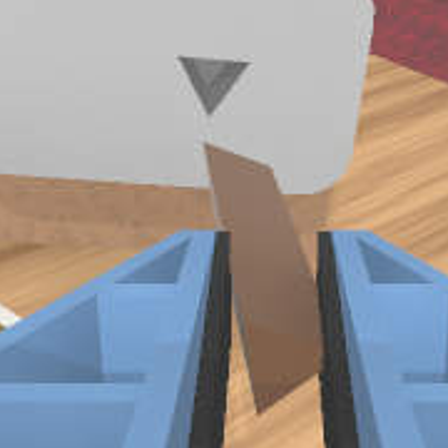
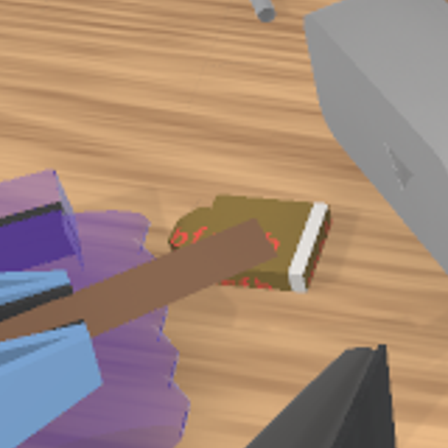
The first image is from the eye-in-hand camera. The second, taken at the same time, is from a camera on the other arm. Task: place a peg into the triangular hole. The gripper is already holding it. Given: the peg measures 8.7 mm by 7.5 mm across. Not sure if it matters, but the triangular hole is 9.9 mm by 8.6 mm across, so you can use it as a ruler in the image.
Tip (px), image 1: (229, 173)
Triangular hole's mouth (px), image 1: (212, 79)
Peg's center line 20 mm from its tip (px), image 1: (246, 237)
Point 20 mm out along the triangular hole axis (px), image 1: (217, 138)
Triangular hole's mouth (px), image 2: (399, 168)
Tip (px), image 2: (265, 243)
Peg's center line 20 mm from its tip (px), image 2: (153, 291)
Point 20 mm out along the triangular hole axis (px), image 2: (303, 215)
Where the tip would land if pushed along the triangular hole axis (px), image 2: (403, 175)
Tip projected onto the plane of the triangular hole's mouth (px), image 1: (220, 86)
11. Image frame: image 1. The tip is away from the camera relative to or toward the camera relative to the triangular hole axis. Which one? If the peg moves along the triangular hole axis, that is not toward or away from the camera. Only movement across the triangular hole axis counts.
Away
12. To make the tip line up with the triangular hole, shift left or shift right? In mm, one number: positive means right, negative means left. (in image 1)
-1.0
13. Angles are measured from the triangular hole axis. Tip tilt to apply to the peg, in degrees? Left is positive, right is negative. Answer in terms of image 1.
-3.2°
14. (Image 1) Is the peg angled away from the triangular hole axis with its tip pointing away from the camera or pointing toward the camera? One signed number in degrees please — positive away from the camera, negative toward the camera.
6.4
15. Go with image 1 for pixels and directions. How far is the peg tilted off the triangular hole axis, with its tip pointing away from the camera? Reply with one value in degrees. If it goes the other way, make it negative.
6.4
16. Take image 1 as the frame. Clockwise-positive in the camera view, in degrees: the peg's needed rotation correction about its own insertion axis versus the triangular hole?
-17.4°
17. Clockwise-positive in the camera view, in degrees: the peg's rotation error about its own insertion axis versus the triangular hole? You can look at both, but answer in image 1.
17.4°
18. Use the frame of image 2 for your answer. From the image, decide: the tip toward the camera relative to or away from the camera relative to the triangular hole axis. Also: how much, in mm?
0.1 mm toward
